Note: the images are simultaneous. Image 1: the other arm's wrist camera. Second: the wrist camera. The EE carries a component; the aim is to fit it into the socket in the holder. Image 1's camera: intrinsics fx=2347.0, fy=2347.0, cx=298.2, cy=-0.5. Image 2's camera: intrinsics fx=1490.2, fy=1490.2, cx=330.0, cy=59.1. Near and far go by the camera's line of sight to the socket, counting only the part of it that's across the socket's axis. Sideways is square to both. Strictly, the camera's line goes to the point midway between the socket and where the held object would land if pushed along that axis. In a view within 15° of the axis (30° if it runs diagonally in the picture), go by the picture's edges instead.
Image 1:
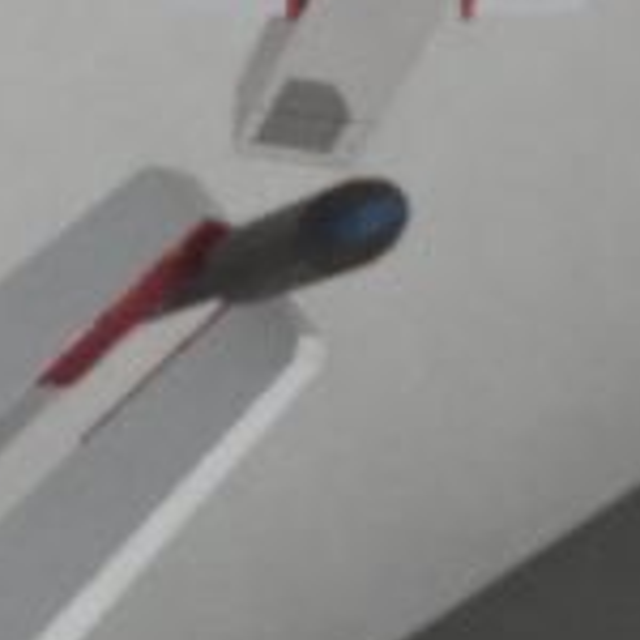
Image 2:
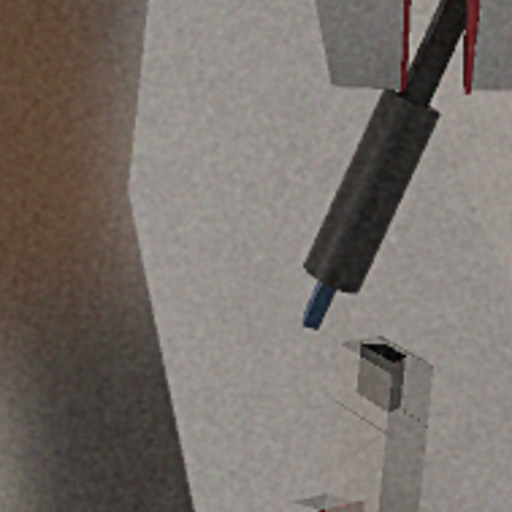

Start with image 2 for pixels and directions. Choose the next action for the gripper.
Tilt the component's back end 19 deg left and 6 deg closer to the camera, pivoting on its tip. Twist it 35 deg counterclockwise, as seen from its back end. Move the component 8 mm right and 2 mm closer to the camera. Then push it straight in.

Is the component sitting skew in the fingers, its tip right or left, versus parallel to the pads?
left

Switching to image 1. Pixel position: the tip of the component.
[381, 213]

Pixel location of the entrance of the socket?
[292, 132]

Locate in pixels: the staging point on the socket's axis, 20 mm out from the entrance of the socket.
[219, 270]

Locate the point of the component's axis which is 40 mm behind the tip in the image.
[186, 287]

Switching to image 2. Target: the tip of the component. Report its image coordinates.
[310, 324]

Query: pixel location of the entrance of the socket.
[386, 351]

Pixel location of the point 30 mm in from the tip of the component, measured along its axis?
[440, 39]

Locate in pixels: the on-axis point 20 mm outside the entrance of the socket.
[407, 145]

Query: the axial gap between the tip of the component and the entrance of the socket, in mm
1 mm

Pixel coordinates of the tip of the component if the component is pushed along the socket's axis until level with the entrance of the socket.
[309, 335]

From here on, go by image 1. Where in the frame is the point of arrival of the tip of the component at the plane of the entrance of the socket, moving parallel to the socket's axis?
[386, 205]
